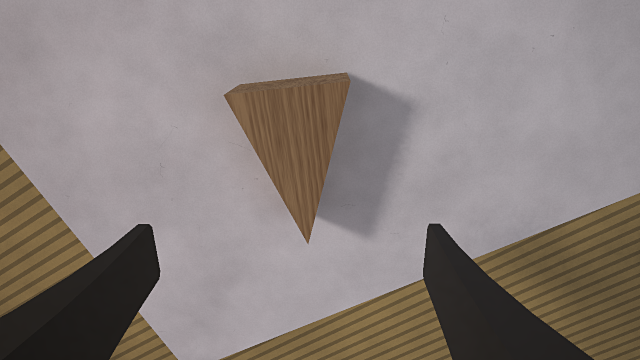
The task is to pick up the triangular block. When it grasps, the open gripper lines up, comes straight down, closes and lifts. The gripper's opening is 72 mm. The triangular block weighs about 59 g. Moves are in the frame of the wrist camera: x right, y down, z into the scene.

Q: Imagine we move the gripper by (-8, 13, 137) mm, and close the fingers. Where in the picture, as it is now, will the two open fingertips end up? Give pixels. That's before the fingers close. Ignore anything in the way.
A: (235, 230) and (352, 230)

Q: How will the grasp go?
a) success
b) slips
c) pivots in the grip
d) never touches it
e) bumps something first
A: a

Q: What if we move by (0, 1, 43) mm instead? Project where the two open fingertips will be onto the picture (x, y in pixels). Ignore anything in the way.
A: (203, 230) and (394, 230)

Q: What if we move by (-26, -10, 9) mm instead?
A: (79, 208) and (325, 208)

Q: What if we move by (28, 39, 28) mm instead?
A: (272, 351) and (485, 352)

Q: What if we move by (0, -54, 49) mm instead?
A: (208, 90) and (391, 88)

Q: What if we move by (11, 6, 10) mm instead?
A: (207, 265) and (453, 265)

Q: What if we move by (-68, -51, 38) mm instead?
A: (13, 92) and (208, 91)

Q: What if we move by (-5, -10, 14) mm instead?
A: (158, 207) and (395, 207)
